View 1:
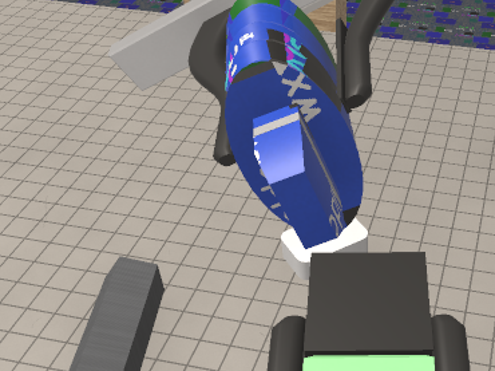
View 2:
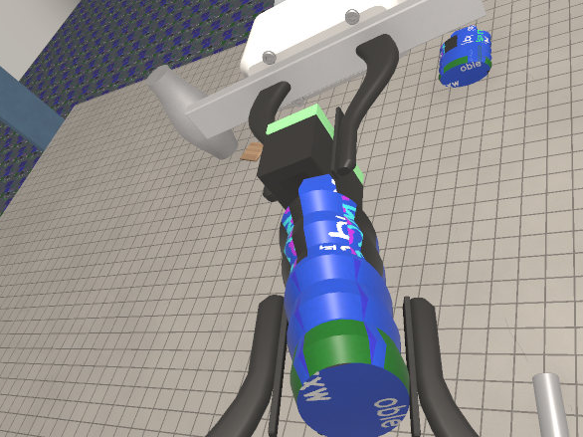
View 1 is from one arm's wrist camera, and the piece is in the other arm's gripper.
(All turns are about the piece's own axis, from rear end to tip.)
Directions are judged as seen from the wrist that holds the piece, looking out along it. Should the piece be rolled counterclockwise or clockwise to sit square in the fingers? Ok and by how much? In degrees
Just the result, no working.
10° clockwise
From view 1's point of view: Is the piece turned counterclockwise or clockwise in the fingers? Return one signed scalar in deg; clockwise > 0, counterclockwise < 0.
+10
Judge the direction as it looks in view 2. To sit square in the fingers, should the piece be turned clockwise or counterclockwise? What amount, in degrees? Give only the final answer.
10° clockwise
